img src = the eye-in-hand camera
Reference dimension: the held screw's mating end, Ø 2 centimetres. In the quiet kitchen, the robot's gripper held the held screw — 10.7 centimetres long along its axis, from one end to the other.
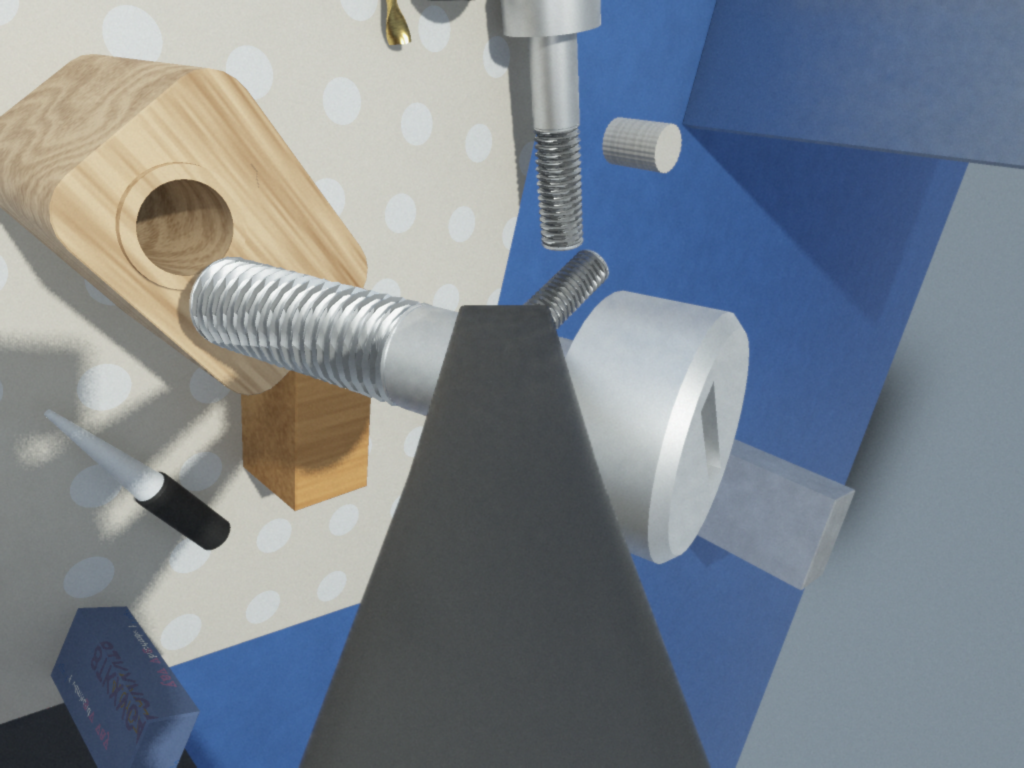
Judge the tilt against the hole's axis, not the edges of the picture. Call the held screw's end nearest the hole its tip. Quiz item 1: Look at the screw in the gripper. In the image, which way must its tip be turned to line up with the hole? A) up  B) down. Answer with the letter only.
A

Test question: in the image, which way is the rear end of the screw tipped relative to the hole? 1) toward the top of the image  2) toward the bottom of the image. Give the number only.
1

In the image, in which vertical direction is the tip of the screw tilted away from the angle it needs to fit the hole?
Down

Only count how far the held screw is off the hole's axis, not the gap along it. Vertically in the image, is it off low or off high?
Low

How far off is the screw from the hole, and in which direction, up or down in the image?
9.9 mm down

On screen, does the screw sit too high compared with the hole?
No

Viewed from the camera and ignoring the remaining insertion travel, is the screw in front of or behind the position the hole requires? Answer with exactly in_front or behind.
behind

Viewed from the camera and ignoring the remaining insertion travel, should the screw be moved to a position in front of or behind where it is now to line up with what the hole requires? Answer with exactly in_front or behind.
in_front

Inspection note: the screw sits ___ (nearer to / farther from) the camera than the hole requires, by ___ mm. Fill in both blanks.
Farther from, 11.7 mm

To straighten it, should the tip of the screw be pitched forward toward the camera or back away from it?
The tip should be pitched back away from the camera.

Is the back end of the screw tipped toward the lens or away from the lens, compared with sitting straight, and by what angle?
Away from the lens, 9.3°
